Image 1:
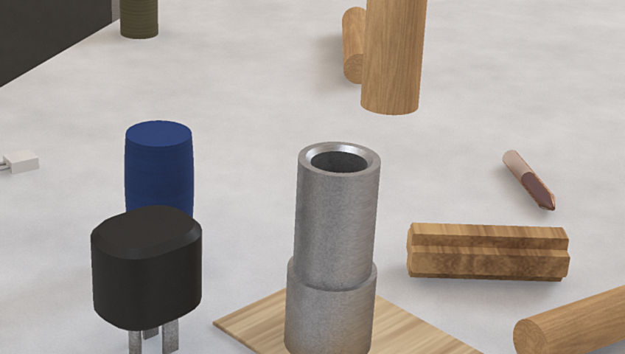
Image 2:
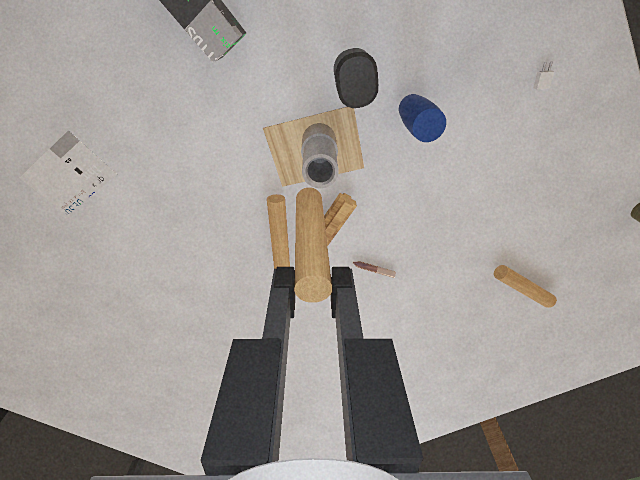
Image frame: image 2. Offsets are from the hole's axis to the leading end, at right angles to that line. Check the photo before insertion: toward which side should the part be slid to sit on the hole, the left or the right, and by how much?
The right, 9 mm
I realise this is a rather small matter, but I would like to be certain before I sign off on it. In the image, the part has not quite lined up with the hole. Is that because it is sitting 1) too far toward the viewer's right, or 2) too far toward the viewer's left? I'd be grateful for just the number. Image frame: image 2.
2
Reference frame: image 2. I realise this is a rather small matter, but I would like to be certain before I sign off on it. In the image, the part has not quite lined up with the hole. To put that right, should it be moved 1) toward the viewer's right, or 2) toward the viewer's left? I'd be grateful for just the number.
1
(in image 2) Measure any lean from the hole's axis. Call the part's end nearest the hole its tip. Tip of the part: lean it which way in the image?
Right
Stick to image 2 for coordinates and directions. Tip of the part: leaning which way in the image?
Left
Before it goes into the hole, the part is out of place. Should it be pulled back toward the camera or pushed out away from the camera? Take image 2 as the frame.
Pulled back
